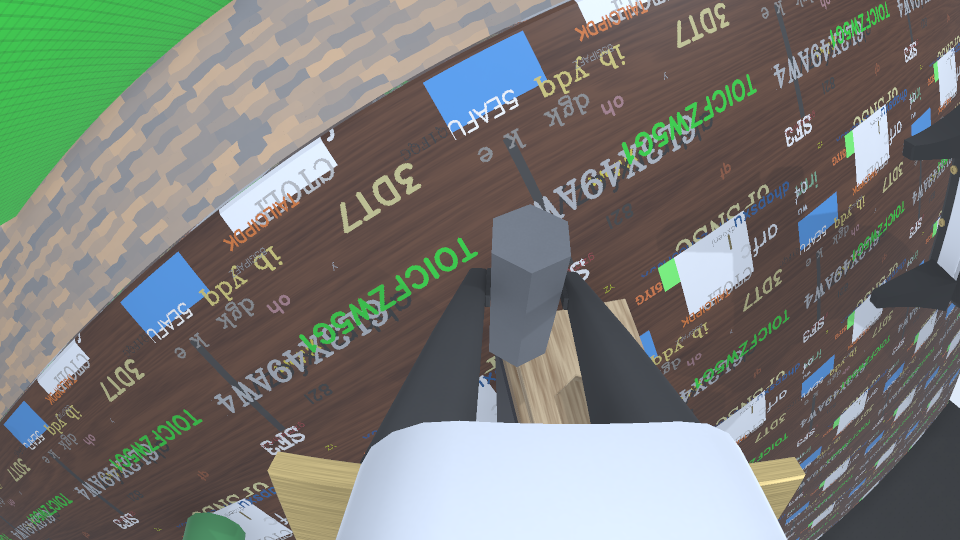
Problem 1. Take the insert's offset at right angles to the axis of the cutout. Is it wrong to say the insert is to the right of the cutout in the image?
Yes

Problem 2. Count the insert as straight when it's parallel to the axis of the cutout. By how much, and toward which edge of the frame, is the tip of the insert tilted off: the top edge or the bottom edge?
4° toward the bottom edge

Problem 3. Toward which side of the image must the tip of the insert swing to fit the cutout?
Left

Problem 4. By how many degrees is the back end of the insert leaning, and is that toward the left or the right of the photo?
6°, toward the left.

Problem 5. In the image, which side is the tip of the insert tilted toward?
Right

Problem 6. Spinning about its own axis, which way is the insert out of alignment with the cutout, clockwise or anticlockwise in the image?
It's out clockwise.

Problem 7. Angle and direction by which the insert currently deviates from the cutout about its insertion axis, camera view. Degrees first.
15° clockwise

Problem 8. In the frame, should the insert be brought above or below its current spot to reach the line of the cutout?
Below

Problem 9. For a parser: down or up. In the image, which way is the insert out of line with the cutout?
up

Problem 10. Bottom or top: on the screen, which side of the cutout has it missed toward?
top
